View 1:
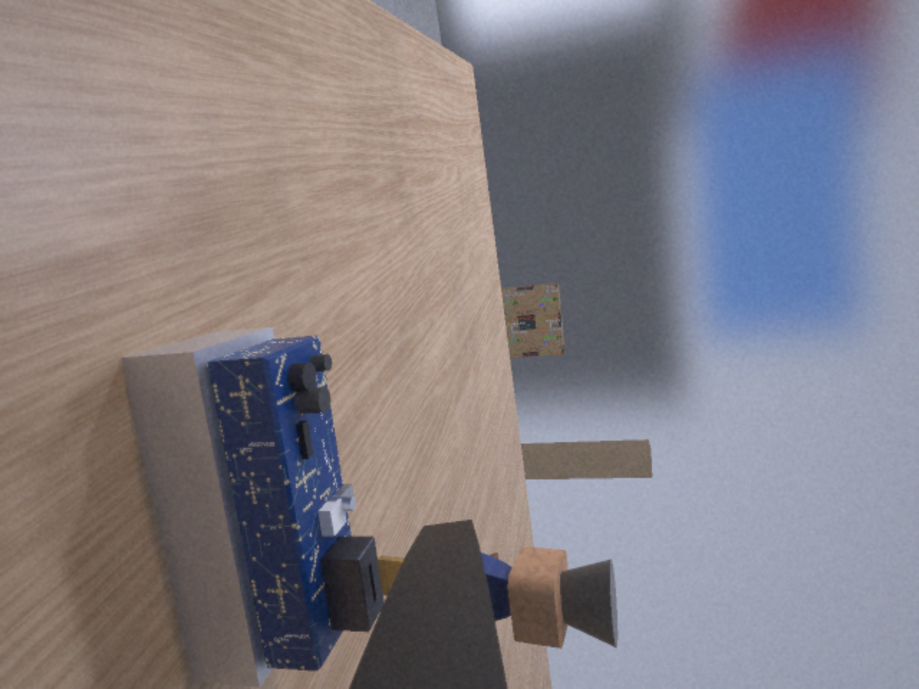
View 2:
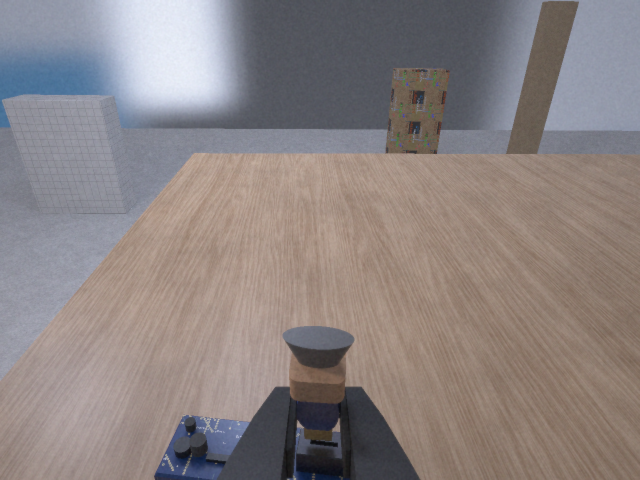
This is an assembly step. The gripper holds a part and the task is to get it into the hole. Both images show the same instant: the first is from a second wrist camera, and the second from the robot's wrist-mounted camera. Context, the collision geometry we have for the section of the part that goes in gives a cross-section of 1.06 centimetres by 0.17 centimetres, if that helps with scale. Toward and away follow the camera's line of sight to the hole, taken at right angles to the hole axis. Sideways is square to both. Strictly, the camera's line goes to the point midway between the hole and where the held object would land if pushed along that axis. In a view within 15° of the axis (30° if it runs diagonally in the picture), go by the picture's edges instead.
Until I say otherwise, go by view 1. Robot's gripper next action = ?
Swing the part's rear end 5° toward the top of the picture and 7° further from the camera, pivoting on its tip. Twist it 2° clockwise, as seen from its rear end. Move the part 1.9 mm toward the bottom of the picture and 1.3 mm further from the camera. Then slide it straight in.
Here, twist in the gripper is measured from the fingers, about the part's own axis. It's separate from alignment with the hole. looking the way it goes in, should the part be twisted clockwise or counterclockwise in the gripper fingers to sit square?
counterclockwise
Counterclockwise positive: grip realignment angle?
+5°
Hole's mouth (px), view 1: [372, 583]
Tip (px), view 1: [381, 575]
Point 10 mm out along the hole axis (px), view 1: [408, 584]
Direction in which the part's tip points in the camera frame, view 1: [-0.93, 0.04, 0.37]
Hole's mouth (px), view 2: [324, 443]
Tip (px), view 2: [318, 438]
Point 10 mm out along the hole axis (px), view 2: [324, 426]
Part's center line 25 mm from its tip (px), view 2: [318, 401]
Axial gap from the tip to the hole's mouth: 2.9 mm
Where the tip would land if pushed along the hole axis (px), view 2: [318, 442]
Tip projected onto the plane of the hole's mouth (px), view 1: [371, 575]
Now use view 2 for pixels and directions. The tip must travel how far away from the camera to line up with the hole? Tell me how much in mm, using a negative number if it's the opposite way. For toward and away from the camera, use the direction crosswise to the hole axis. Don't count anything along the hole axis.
-0.1
